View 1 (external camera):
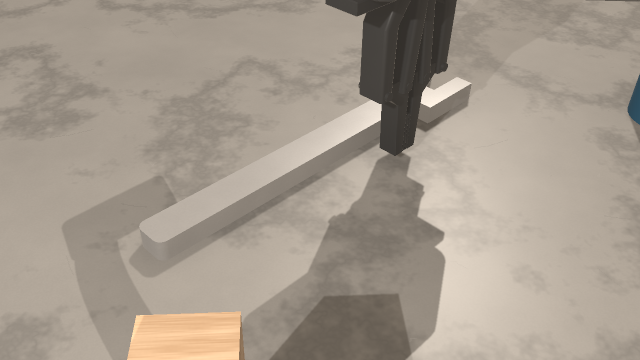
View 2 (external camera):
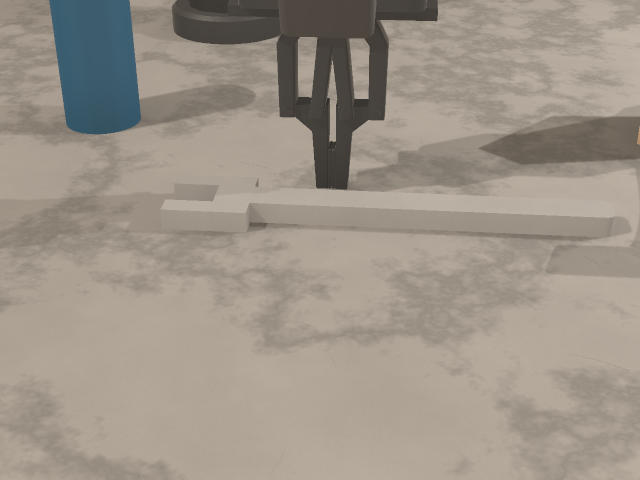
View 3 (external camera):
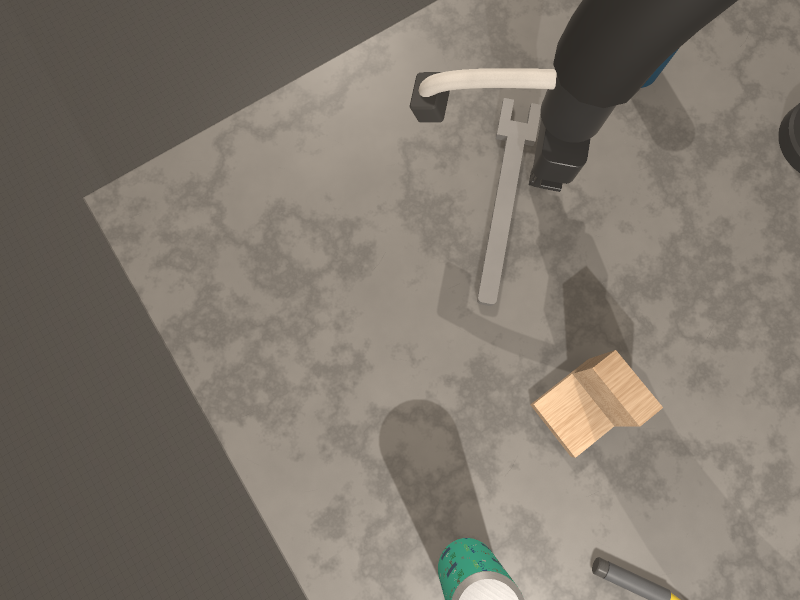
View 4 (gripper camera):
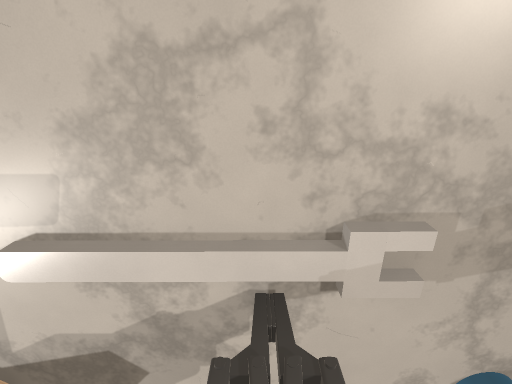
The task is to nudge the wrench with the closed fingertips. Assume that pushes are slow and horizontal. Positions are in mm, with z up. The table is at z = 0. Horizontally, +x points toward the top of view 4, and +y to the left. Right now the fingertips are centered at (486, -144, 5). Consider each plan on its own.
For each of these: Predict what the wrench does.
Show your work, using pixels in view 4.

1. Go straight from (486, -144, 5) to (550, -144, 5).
Center of mass: (233, 260)
Path: (269, 300) to (271, 191)
Looking along the push, its line passes 19 mm right of the center of mass.
Pushing on the right turns it counterclockwise.
Answer: It slides, and turns counterclockwise by about 25° (seen from above).

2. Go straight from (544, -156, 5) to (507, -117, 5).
Center of mass: (233, 260)
Path: (296, 203) to (220, 268)
Looking along the push, its line passes 1 mm right of the center of mass.
That leaves almost no lever to turn it.
Answer: It slides along with almost no turn.

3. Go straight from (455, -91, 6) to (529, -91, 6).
Center of mass: (233, 260)
Path: (179, 342) to (164, 232)
Looking along the push, its line passes 34 mm left of the center of mass.
Pushing on the left turns it clockwise.
Answer: It slides, and turns clockwise by about 15° (seen from above).

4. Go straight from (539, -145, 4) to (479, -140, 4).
Center of mass: (233, 260)
Path: (274, 213) to (262, 309)
Looking along the push, its line passes 18 mm left of the center of mass.
Pushing on the left turns it clockwise.
Answer: It slides, and turns clockwise by about 25° (seen from above).

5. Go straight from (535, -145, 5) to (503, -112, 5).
Center of mass: (233, 260)
Path: (273, 220) to (210, 275)
Looking along the push, its line passes 2 mm right of the center of mass.
That leaves almost no lever to turn it.
Answer: It slides along with almost no turn.
